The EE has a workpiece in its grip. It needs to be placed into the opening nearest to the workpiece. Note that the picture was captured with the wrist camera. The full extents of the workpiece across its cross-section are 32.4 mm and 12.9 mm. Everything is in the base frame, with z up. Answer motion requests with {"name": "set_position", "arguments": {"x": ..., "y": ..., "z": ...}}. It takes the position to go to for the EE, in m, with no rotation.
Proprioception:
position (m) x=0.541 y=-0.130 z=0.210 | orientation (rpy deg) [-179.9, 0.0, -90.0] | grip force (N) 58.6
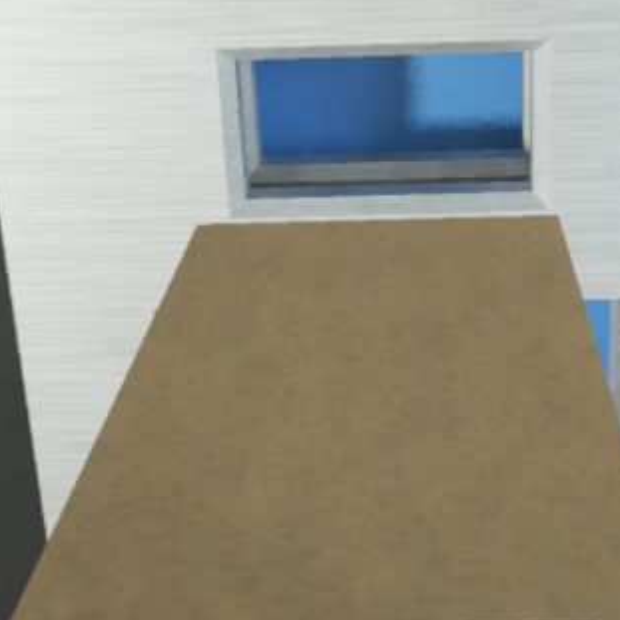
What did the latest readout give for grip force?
58.6 N
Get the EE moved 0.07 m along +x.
{"name": "set_position", "arguments": {"x": 0.611, "y": -0.130, "z": 0.210}}
